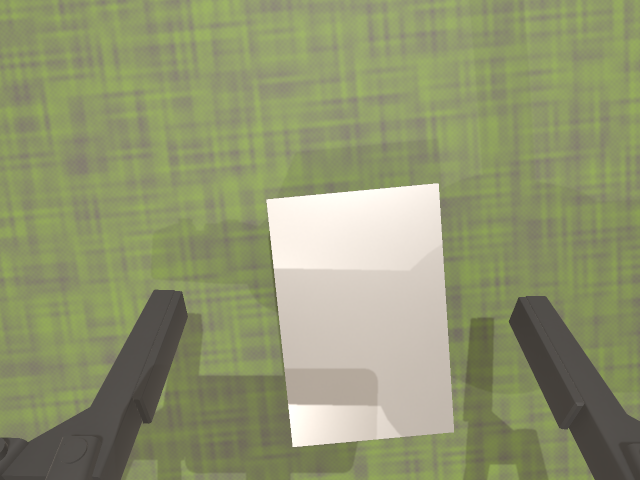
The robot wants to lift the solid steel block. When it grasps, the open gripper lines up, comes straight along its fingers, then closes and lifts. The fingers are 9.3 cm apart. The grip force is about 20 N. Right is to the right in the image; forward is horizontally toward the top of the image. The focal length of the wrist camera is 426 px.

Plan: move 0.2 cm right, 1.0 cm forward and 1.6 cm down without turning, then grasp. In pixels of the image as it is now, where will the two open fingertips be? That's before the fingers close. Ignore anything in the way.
[206, 259] and [497, 265]

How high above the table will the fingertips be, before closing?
1.3 cm

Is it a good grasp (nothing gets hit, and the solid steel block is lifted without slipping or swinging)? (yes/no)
yes

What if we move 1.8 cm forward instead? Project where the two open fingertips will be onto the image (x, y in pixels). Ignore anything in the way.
[183, 239] and [515, 245]
